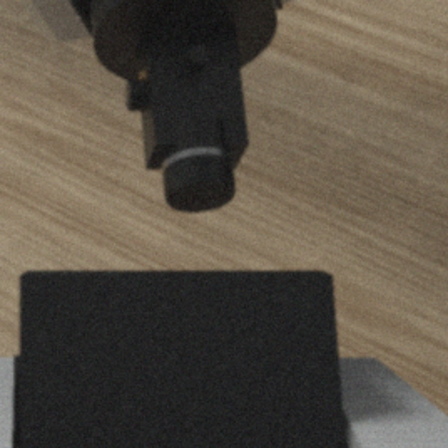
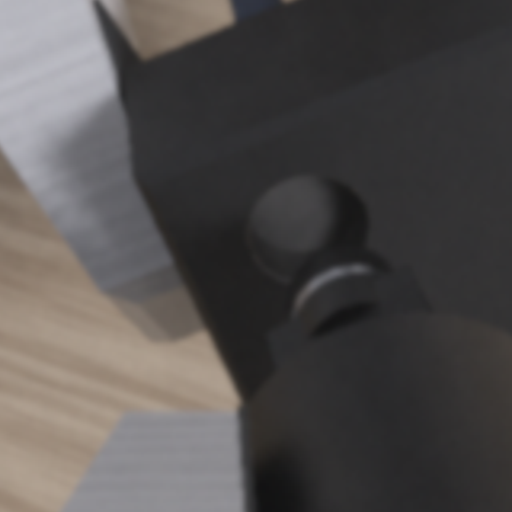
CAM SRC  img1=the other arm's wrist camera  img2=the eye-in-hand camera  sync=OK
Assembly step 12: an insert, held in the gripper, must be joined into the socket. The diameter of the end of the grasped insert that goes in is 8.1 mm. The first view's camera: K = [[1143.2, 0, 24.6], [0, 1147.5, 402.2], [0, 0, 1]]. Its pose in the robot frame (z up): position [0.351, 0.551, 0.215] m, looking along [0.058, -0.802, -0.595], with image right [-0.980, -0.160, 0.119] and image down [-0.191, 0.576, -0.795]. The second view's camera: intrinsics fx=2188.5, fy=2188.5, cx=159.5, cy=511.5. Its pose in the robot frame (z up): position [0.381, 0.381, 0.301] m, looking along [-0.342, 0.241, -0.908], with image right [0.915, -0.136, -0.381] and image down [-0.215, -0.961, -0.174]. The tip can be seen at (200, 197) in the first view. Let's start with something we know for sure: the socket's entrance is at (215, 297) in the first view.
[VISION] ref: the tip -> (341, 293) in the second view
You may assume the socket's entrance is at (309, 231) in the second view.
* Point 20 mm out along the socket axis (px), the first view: (208, 133)
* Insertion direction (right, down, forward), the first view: [0.00, 0.97, -0.26]
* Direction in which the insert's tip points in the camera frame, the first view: [0.05, 0.96, -0.28]
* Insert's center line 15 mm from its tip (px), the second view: (381, 410)
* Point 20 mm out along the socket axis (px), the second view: (341, 372)
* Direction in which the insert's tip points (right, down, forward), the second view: [-0.10, -0.58, 0.80]
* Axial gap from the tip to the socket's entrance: 11.6 mm
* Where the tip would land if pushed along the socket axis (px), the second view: (323, 215)
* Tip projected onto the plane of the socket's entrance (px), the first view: (204, 295)

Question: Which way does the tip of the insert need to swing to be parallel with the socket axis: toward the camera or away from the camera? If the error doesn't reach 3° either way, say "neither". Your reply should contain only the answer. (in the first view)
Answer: neither

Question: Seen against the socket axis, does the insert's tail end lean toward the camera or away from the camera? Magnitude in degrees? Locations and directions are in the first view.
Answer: 1.1° away

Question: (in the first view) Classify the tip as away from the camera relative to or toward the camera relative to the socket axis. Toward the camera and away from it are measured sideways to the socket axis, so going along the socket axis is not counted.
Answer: Toward

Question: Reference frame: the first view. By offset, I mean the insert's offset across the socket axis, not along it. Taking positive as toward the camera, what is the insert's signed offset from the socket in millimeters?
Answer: +1.0 mm

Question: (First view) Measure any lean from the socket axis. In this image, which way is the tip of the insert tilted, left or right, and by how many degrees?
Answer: Right, 2.9 degrees

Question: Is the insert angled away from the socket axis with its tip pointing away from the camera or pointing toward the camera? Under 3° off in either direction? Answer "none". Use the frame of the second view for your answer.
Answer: none

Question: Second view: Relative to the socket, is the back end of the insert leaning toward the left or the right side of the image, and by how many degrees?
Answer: Toward the right side, 2.9 degrees

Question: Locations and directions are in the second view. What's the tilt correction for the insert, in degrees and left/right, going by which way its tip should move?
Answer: 2.9° right
